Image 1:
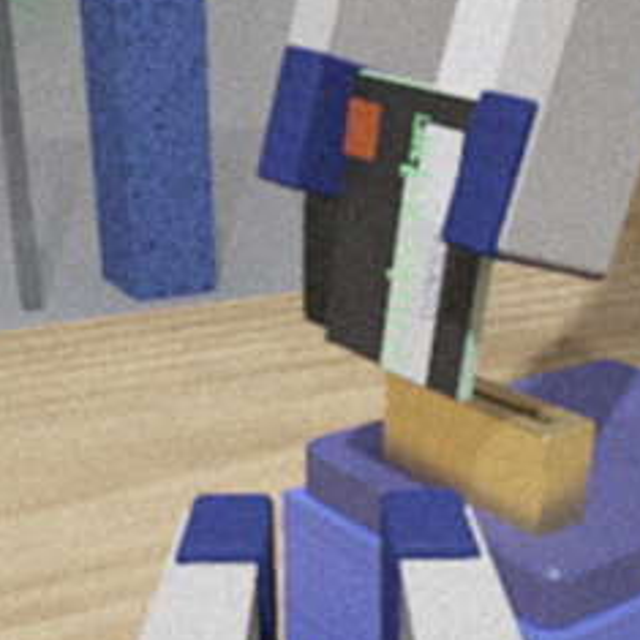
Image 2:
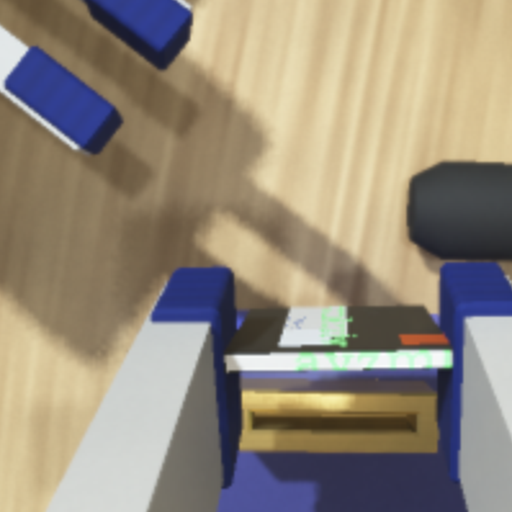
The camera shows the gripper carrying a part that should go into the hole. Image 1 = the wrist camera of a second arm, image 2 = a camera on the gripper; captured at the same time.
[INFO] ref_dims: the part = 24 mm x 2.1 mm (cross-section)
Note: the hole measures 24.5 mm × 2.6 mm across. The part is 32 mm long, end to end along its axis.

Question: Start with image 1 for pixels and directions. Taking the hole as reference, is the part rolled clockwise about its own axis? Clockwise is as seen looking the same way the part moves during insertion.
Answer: no
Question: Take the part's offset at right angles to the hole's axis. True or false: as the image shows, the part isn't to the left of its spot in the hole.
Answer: False
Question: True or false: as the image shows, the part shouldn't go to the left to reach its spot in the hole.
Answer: True
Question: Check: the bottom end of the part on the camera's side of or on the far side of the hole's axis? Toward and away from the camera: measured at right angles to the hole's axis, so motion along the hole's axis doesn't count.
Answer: camera's side
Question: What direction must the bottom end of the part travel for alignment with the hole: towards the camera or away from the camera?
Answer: away
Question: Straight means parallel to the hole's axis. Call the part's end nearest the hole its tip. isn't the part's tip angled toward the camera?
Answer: yes
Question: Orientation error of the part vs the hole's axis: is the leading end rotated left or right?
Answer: left
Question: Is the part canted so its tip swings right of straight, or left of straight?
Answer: Left
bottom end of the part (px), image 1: (393, 369)
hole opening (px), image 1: (485, 393)
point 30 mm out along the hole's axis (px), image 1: (503, 155)
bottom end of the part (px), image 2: (337, 313)
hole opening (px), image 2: (334, 422)
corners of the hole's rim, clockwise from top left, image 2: (251, 412), (417, 415), (416, 432), (251, 429)
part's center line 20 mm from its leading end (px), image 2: (338, 340)
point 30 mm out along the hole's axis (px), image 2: (347, 469)
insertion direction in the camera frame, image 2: [-0.09, -0.09, 0.99]
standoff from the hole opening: 7 mm
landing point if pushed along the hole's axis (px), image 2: (335, 311)
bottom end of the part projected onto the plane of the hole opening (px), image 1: (391, 420)
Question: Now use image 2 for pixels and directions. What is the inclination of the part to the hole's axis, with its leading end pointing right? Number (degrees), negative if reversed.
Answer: +3
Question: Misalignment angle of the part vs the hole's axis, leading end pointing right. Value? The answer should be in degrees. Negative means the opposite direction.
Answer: +3
